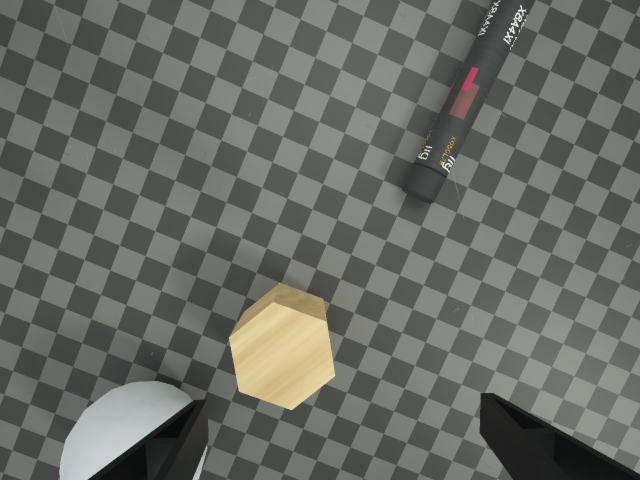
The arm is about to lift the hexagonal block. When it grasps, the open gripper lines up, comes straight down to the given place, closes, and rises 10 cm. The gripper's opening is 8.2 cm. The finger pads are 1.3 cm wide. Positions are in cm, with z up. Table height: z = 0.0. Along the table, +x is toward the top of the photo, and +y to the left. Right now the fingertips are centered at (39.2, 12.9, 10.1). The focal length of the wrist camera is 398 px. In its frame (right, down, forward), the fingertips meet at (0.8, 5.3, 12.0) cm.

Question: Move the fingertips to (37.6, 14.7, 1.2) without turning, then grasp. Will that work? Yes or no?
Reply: Yes
